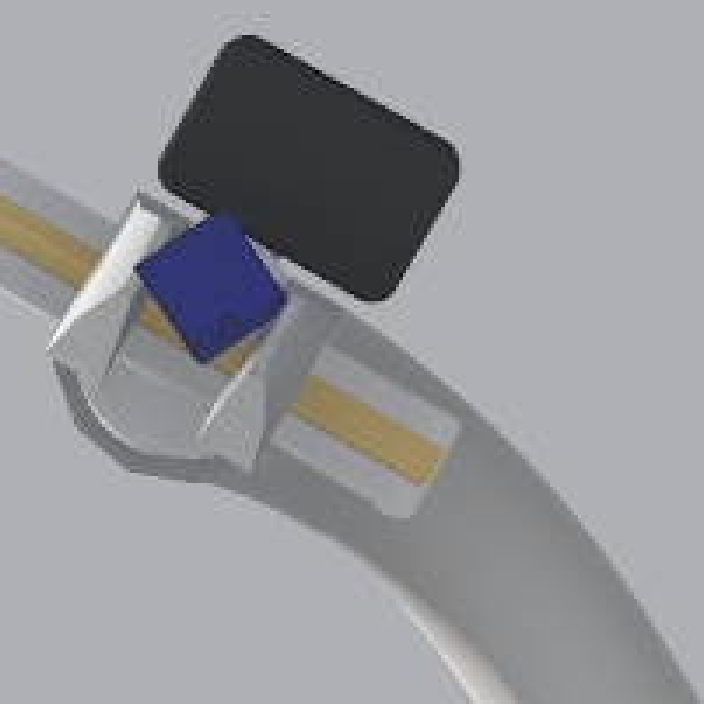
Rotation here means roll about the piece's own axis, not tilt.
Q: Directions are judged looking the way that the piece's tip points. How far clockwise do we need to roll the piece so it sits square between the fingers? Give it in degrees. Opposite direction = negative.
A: 27
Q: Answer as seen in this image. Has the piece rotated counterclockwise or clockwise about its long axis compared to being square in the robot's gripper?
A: clockwise
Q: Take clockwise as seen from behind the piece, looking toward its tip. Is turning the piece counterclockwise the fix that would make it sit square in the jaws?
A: no
